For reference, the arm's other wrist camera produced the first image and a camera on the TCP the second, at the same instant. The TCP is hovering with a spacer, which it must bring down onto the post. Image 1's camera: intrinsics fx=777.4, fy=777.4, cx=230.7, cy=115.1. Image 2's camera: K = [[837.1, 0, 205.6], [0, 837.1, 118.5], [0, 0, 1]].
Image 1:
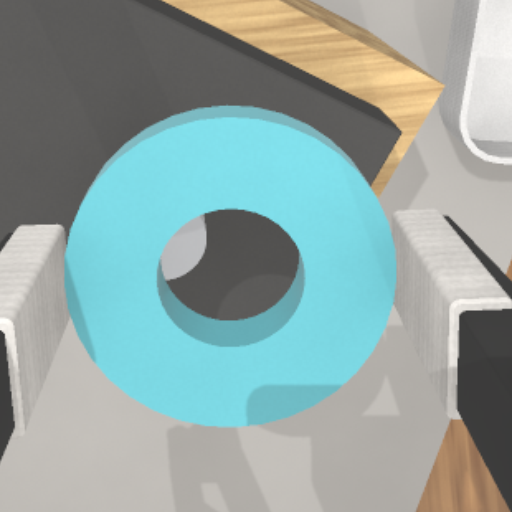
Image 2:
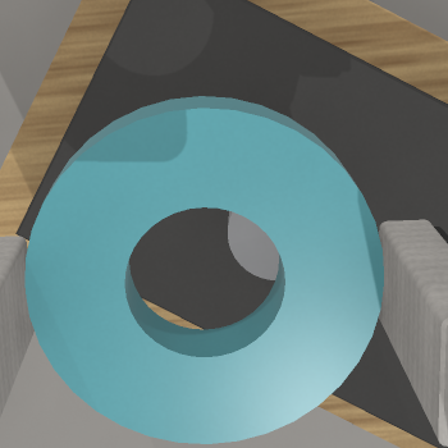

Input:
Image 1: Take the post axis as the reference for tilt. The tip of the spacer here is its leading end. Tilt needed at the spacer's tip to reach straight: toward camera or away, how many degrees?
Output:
Toward, 4.2°
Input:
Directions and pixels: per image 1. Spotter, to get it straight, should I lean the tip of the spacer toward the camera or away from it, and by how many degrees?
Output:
Toward the camera, 4.2°
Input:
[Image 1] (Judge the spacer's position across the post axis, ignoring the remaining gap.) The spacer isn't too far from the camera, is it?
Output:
No, it isn't.
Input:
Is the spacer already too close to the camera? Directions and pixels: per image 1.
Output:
Yes
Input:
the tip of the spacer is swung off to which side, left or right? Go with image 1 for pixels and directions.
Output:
right
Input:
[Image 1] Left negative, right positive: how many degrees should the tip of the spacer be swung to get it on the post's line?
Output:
-3.5°
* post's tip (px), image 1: (161, 239)
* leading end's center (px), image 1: (230, 257)
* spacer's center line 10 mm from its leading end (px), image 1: (230, 278)
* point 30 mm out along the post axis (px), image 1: (160, 315)
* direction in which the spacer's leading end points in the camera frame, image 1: [-0.02, -0.22, 0.98]
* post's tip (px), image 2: (276, 233)
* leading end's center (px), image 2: (204, 260)
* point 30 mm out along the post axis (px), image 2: (283, 287)
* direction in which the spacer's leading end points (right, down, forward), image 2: [-0.02, -0.22, 0.98]
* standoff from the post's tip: 12.3 mm
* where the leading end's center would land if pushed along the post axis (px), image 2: (207, 240)
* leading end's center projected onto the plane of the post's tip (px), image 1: (225, 230)
